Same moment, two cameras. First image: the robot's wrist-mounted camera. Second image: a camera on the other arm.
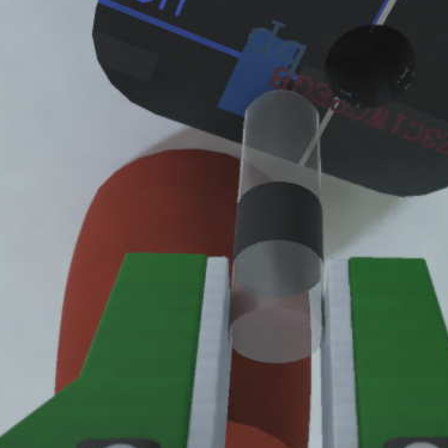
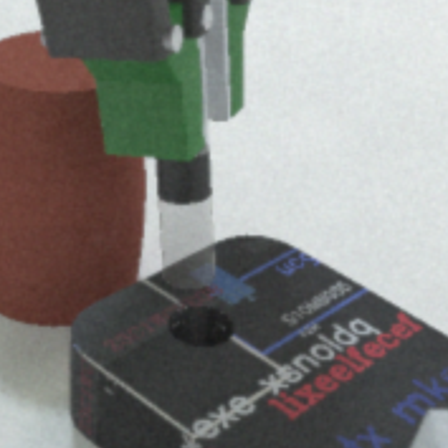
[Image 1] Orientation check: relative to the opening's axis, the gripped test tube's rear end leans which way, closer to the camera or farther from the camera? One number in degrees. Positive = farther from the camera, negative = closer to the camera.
8

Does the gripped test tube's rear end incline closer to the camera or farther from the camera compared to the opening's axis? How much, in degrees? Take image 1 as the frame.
Farther, 8 deg

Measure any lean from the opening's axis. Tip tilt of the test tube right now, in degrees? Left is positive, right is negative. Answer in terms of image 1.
-7°

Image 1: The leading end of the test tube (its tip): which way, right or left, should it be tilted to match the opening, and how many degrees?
Left, 7°

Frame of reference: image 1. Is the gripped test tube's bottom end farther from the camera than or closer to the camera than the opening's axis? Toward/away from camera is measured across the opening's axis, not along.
Farther

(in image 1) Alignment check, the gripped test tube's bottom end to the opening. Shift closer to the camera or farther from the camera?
Closer
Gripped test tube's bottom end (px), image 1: (282, 116)
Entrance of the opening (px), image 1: (370, 67)
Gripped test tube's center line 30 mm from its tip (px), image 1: (278, 276)
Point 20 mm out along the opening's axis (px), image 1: (396, 140)
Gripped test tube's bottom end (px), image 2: (189, 279)
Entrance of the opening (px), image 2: (201, 326)
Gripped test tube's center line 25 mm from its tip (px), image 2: (183, 167)
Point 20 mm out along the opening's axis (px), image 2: (210, 242)
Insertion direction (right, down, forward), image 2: [-0.04, 0.78, 0.62]
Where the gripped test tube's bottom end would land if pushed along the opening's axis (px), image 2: (189, 283)
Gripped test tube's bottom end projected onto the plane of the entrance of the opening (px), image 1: (281, 113)
